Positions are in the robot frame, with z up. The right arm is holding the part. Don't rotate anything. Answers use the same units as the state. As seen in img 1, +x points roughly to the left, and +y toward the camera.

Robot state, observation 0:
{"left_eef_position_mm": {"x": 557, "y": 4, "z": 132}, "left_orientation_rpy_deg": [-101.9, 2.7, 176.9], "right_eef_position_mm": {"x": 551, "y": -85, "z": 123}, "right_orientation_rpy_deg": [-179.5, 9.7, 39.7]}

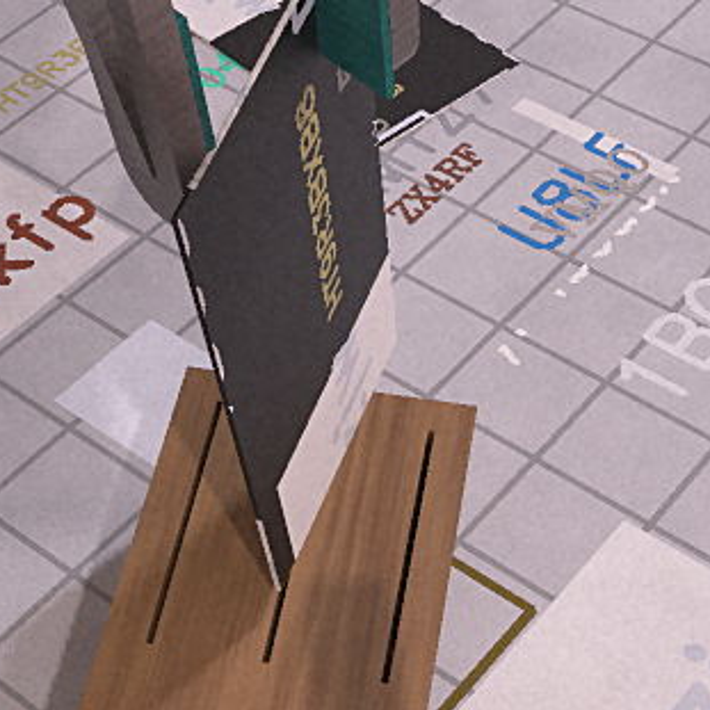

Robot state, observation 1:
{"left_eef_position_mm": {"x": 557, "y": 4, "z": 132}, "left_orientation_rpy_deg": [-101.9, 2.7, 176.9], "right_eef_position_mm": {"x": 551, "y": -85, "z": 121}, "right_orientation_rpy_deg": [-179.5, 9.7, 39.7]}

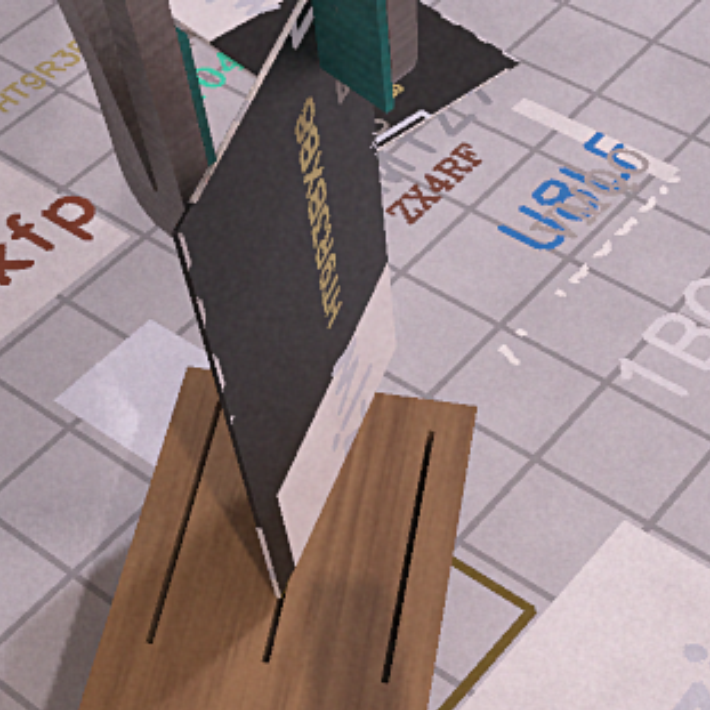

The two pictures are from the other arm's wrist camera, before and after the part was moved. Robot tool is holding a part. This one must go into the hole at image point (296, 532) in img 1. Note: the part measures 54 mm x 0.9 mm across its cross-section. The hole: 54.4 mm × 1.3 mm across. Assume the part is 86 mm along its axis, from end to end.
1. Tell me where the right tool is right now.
{"x": 551, "y": -85, "z": 121}

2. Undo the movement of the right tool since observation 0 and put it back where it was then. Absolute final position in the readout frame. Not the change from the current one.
{"x": 551, "y": -85, "z": 123}
